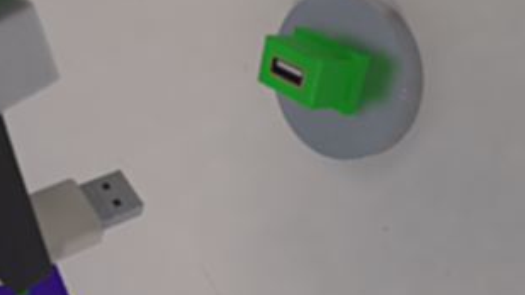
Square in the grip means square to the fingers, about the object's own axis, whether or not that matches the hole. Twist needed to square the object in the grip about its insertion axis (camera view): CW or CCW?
CCW
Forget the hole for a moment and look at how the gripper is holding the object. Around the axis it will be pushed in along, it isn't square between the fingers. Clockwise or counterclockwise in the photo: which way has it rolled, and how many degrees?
clockwise, 11 degrees
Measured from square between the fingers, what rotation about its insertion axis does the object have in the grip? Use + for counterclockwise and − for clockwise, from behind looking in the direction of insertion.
-11°
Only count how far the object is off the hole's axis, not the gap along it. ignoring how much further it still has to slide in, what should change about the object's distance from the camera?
make it closer
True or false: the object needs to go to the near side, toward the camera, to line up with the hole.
True
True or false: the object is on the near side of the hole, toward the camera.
False
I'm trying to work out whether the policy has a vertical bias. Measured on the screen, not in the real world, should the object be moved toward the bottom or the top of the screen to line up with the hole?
Top
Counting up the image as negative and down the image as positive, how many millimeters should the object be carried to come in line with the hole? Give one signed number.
-24.5 mm
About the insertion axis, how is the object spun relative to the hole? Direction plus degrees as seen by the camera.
CW 23°
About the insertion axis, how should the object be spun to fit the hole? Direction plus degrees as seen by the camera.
CCW 23°
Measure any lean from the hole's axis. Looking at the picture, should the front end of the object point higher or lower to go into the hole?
lower
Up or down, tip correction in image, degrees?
Down 7°
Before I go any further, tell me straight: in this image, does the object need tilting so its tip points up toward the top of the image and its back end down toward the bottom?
No
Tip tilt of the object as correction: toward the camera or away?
As correction, the tip should be tilted 4° away from the camera.
